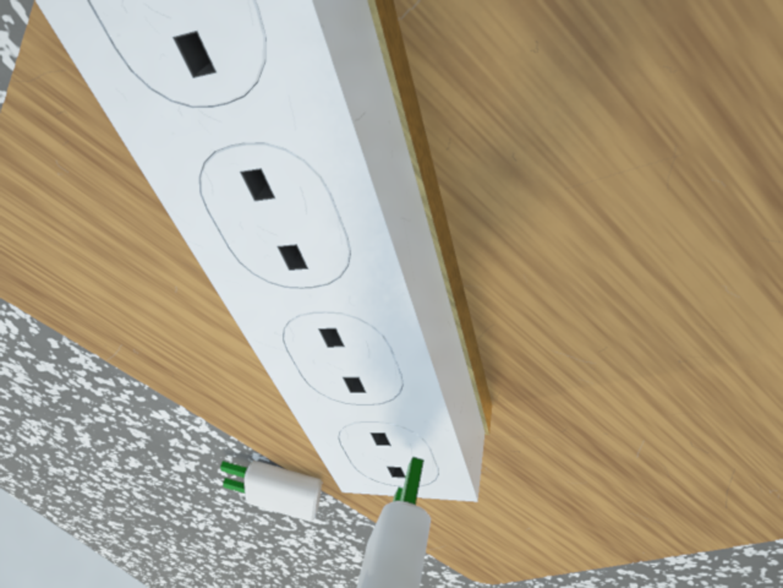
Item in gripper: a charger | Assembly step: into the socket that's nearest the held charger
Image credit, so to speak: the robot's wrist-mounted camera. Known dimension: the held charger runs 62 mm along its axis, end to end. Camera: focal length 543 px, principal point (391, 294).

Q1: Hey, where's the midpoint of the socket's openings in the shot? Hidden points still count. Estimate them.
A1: (388, 456)
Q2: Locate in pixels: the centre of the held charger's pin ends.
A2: (408, 477)
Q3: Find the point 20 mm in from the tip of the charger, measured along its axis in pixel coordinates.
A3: (396, 537)
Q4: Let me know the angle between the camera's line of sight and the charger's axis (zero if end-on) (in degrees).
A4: 62°
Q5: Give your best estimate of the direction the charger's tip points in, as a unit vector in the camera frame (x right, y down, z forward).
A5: [0.21, -0.67, 0.71]
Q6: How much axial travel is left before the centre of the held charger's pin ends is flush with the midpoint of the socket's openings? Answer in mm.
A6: 14.2 mm
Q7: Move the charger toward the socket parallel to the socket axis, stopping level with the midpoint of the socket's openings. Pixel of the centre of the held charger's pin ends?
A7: (416, 439)
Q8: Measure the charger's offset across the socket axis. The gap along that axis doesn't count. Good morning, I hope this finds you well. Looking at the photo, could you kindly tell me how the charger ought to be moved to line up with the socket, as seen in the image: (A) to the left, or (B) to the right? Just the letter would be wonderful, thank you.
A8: A
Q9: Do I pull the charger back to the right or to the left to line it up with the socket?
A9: left
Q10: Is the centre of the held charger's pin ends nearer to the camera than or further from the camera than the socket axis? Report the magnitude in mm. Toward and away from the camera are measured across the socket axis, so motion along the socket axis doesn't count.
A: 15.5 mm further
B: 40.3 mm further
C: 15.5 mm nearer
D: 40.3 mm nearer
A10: C
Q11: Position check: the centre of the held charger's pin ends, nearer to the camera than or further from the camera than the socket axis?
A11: Nearer
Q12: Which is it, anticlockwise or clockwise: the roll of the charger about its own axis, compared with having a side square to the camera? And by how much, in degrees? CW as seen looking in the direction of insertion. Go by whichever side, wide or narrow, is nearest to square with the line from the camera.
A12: Clockwise, 7°
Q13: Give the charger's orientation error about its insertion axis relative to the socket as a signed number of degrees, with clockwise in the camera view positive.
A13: 27°
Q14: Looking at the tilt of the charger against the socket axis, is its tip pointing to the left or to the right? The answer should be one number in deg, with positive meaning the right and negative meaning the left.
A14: 0
